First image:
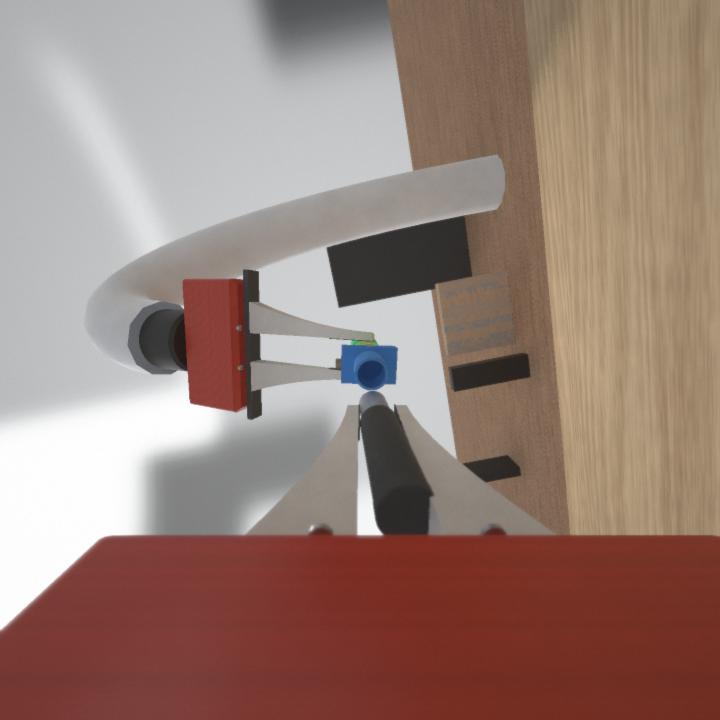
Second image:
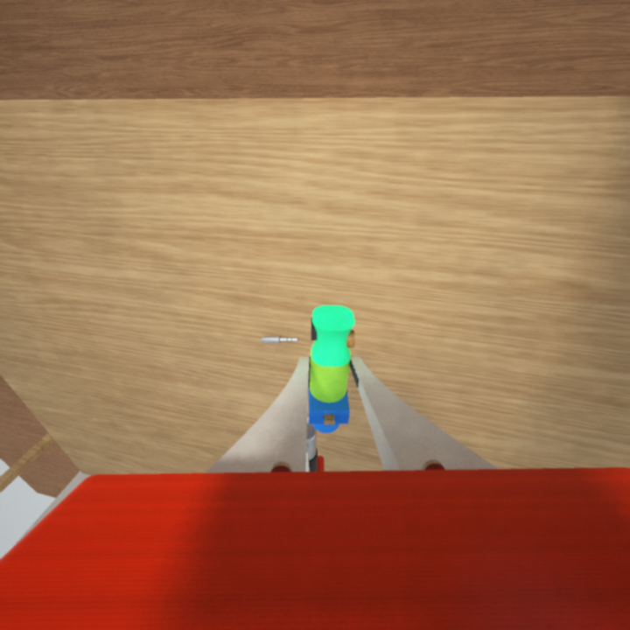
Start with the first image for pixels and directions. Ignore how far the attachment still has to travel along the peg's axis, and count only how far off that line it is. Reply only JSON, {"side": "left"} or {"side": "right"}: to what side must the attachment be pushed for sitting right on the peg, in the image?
{"side": "left"}
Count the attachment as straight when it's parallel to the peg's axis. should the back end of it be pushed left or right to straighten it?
left
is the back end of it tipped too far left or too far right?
right
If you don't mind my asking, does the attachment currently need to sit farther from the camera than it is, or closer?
farther
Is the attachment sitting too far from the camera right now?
No
